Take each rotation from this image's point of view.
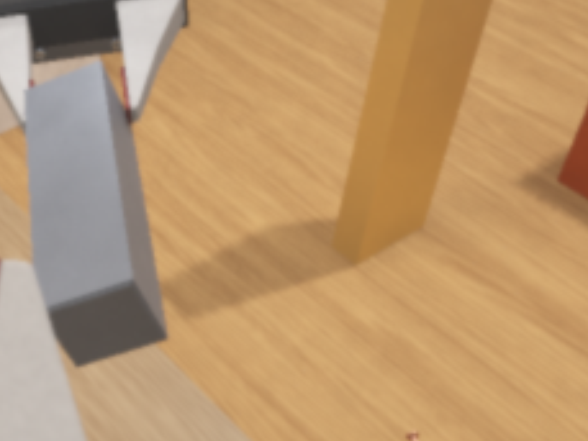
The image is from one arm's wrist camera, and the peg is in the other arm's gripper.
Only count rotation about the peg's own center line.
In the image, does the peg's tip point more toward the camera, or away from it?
toward
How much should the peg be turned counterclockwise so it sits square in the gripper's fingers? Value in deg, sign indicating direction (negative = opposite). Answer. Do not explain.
-15
